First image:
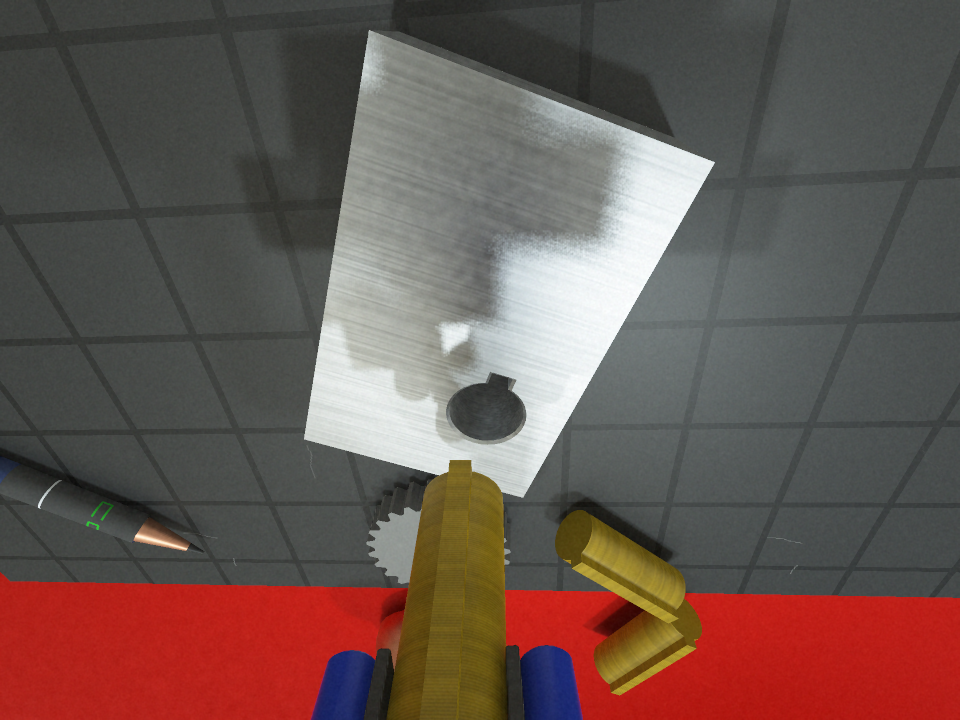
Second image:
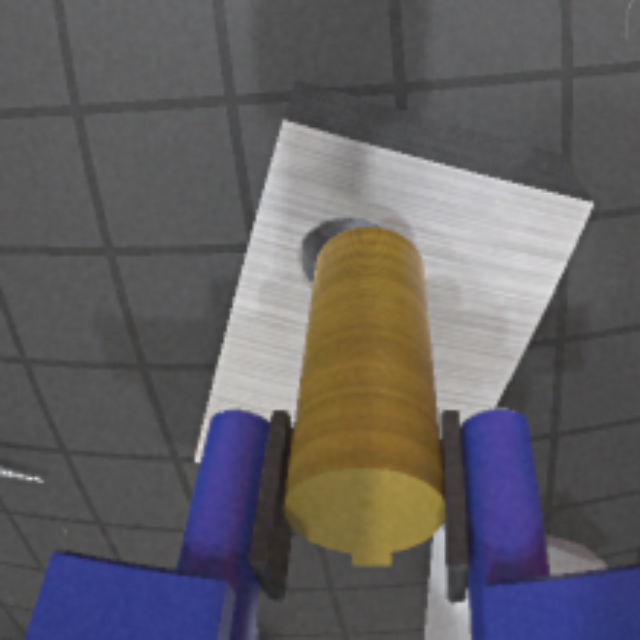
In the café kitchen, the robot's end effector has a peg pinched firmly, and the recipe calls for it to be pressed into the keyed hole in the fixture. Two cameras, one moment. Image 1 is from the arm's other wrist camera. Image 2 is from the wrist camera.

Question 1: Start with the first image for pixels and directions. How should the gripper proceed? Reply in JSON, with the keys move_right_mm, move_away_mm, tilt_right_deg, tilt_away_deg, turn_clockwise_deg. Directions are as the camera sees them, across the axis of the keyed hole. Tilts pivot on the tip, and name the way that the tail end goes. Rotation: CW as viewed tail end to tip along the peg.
{"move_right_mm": 3.4, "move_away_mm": -9.3, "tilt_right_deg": -2, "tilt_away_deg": 3, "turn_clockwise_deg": 20}
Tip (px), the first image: x=463, y=499
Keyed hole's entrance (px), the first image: x=486, y=415
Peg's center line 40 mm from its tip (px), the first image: x=448, y=708
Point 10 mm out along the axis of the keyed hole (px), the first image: x=484, y=444
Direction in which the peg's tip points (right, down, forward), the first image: [0.03, -0.51, 0.86]
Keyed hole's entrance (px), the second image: x=347, y=261
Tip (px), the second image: x=369, y=271
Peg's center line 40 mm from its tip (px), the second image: x=365, y=469
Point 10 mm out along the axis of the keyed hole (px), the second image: x=347, y=291
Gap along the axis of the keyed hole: 17.8 mm
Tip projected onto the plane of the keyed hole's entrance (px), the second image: x=368, y=219
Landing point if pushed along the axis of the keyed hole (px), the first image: x=469, y=442
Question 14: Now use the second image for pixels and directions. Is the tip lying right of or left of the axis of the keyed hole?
Right
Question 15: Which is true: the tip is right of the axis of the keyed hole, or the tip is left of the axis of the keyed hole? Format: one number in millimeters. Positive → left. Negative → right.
-3.8
